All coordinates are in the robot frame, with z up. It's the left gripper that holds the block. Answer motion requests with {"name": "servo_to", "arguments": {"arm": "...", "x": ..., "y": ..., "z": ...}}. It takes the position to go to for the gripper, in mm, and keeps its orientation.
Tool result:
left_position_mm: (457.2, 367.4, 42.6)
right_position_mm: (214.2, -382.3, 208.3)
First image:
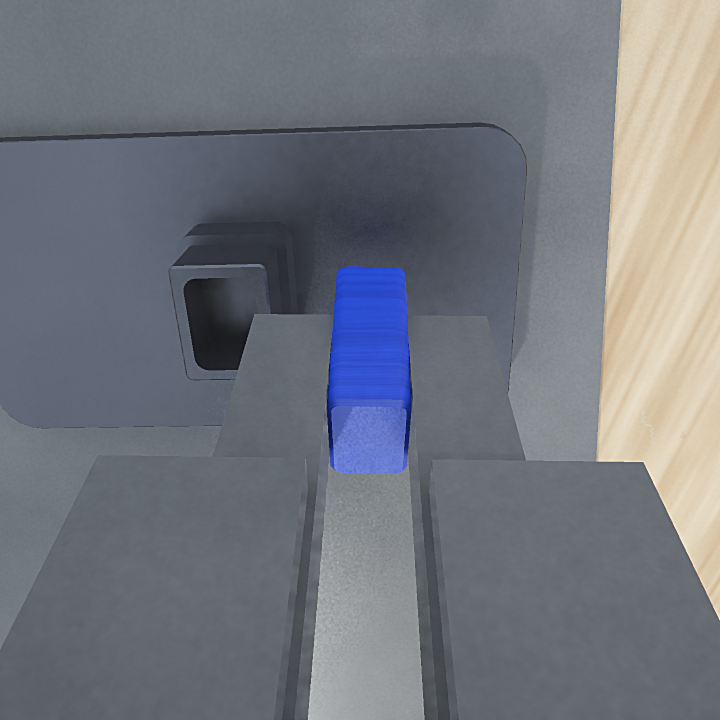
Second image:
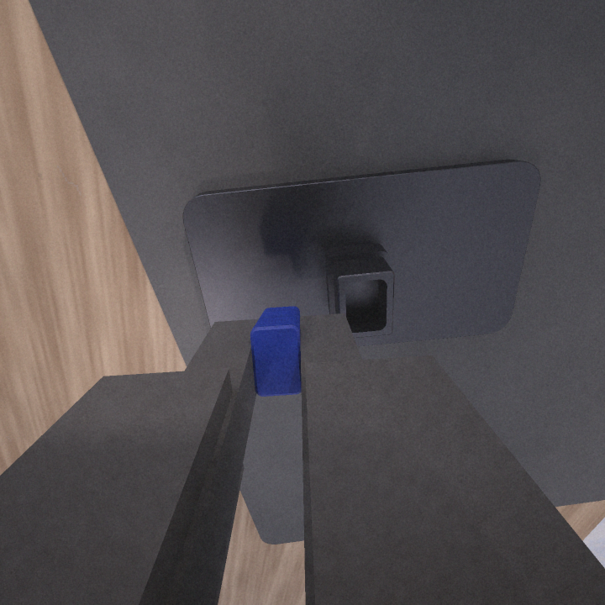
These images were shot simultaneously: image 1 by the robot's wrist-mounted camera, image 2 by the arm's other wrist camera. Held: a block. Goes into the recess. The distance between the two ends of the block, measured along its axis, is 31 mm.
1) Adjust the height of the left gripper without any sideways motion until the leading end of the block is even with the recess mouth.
{"name": "servo_to", "arguments": {"arm": "left", "x": 457.2, "y": 367.4, "z": 39.8}}
